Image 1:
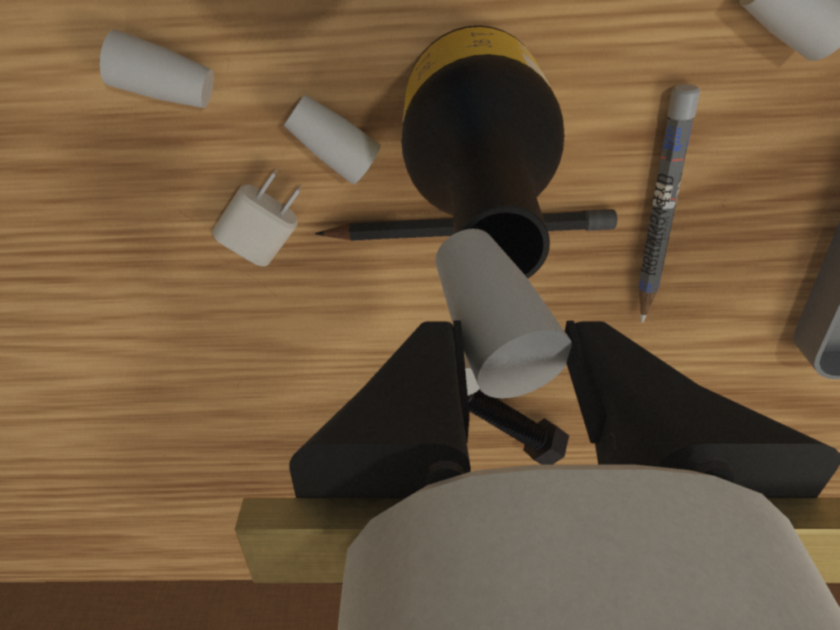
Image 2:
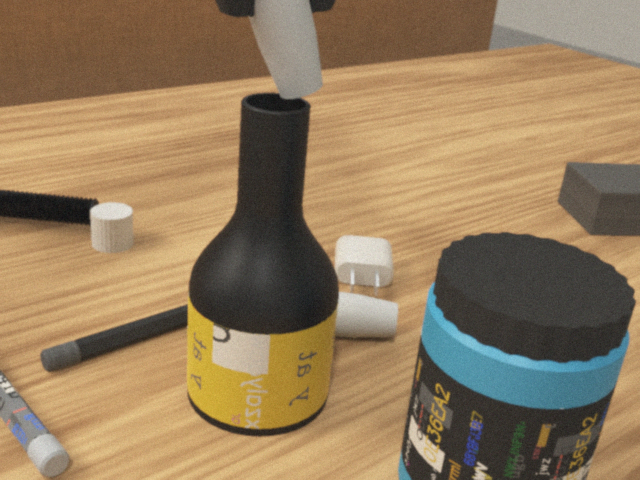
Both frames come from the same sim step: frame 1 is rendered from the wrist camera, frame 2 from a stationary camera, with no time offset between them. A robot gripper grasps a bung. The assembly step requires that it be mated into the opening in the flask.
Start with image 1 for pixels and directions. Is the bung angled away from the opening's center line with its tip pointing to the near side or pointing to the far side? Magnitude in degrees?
near side, 12°

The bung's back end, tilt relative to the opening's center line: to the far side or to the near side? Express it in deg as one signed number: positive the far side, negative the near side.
12

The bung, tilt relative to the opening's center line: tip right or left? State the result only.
left

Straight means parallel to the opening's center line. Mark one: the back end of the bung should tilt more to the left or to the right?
left

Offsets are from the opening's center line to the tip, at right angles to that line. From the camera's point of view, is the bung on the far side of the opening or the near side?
The near side

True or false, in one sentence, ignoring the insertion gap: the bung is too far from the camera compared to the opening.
False, it is not too far from the camera.

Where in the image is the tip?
[464, 254]

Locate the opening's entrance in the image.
[502, 249]

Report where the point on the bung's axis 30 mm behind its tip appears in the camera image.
[511, 340]

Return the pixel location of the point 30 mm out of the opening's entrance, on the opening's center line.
[516, 320]

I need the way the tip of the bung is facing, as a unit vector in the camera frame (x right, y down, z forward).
[-0.29, -0.70, 0.66]

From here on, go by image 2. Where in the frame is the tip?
[301, 89]

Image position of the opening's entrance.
[276, 102]

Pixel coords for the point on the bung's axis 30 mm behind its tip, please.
[277, 5]

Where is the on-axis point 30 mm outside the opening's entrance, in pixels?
[281, 14]

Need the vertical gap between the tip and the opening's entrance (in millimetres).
3.7 mm

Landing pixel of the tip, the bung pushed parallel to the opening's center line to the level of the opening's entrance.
[300, 99]

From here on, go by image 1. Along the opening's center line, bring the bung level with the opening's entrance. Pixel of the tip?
[463, 246]

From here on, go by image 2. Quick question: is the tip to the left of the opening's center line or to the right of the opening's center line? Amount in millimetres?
right, 8.5 mm
